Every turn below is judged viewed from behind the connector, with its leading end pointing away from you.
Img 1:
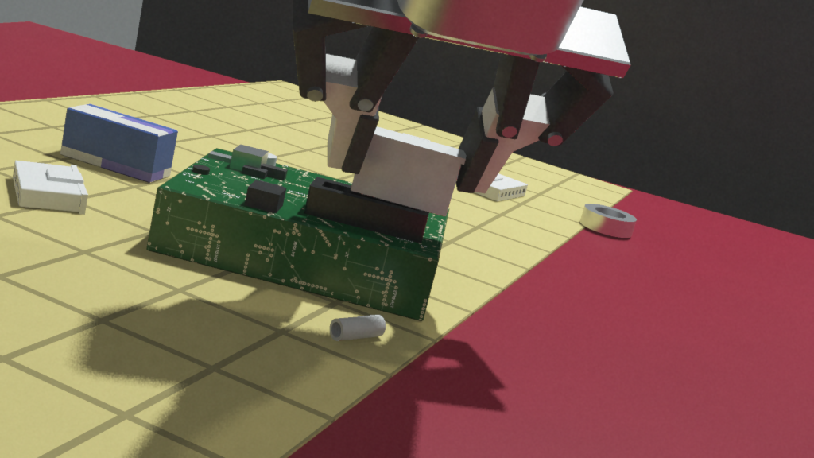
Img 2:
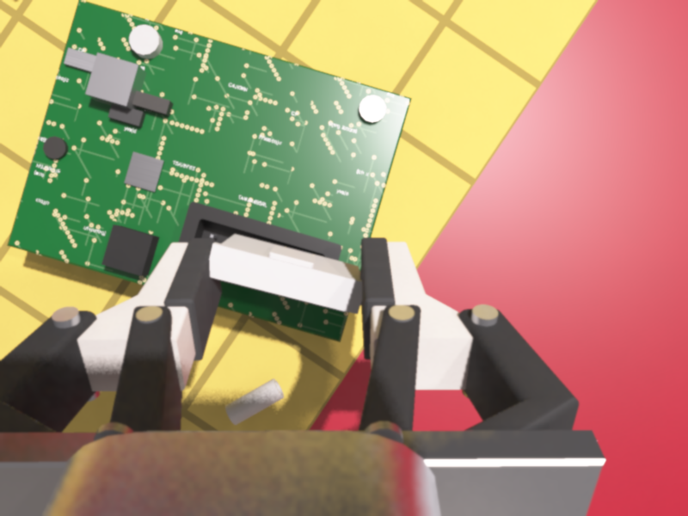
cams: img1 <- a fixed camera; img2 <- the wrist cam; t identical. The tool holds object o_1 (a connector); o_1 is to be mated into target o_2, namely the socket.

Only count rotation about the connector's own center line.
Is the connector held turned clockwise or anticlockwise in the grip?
Clockwise
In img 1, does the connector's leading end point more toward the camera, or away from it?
Away
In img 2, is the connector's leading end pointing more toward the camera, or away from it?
Away
